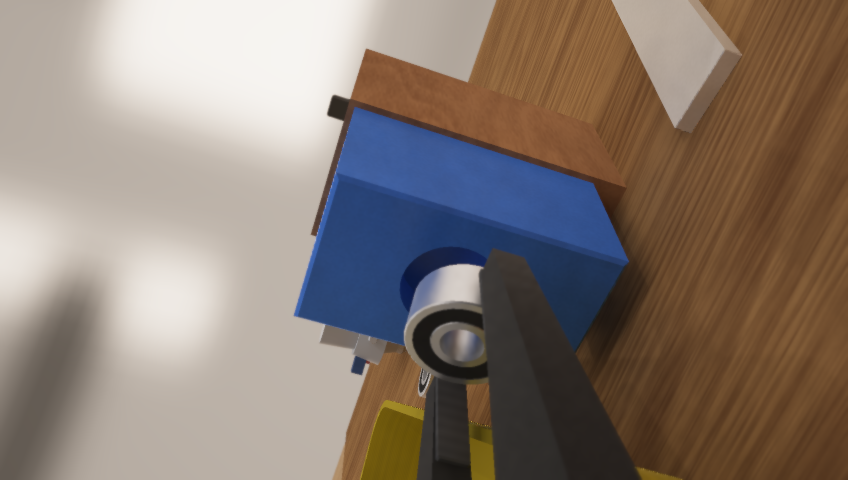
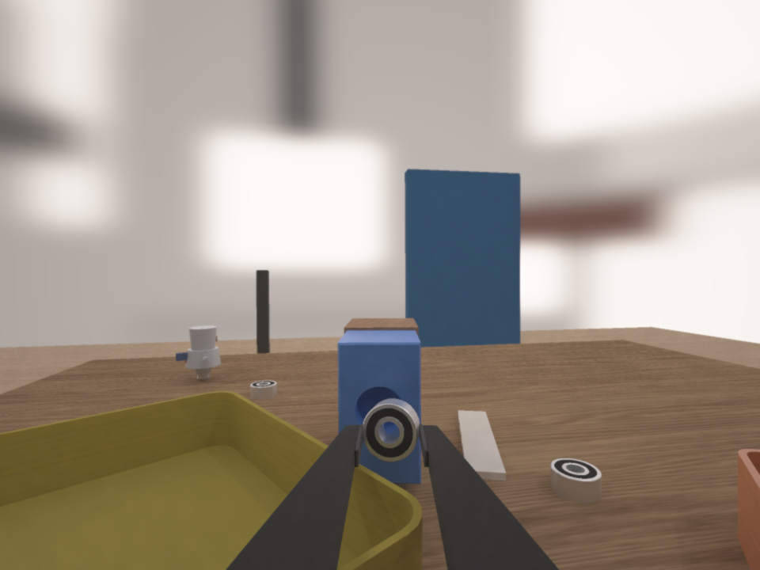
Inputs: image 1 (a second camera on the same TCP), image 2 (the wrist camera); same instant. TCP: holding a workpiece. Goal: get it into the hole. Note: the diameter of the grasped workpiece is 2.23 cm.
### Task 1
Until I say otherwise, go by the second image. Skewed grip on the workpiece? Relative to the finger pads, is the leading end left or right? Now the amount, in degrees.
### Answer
10° right

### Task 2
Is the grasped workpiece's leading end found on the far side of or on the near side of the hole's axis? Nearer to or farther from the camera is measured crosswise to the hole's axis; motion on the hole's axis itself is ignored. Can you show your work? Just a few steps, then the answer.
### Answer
The second image: leading end at (393, 425), hole at (379, 410)
The first image: leading end at (468, 307), hole at (450, 290)
Let g be the gap along the axis, d the offset away from the second image's camera, and s the offset to the right in the second image
s ≈ 6.3 mm
In the second image it looks 5.4 mm out along the axis: 0.33 g + 0.94 d - 0.05 s = 5.4
In the first image it looks 3.6 mm out along the axis: 0.57 g + 0.33 d - 0.75 s = 3.6
Solving: g = 13.9 mm, d = 1.2 mm
=> Far side

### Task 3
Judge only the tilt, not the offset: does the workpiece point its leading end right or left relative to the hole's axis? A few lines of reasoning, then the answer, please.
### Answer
Leading end at (393, 425)
10 mm back along its center line: (389, 432)
If it were straight, that would be at (393, 435)
The difference has a component of 4.4 px left
At about 2.53 px/mm, that's 4.4 / 2.53 = 1.7 mm
Its back end leans asin(1.7 / 10) = 10° that way, so its leading end points right
=> Right

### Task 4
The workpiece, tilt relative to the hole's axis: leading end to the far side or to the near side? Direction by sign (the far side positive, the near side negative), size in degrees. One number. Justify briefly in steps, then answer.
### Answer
Leading end at (393, 425)
10 mm back along its center line: (389, 432)
If it were straight, that would be at (393, 435)
The difference has a component of 2.8 px to the near side
At about 2.52 px/mm, that's 2.8 / 2.52 = 1.1 mm
Its back end leans asin(1.1 / 10) = 6° that way, so its leading end points to the far side
=> 6
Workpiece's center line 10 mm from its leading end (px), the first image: (462, 344)
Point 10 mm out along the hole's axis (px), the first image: (451, 317)
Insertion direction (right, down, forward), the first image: [0.01, -0.51, 0.86]
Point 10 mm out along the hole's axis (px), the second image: (378, 419)
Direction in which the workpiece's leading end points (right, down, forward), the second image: [0.19, 0.10, 0.98]
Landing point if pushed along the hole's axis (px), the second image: (393, 413)
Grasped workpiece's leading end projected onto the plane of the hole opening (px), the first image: (465, 269)
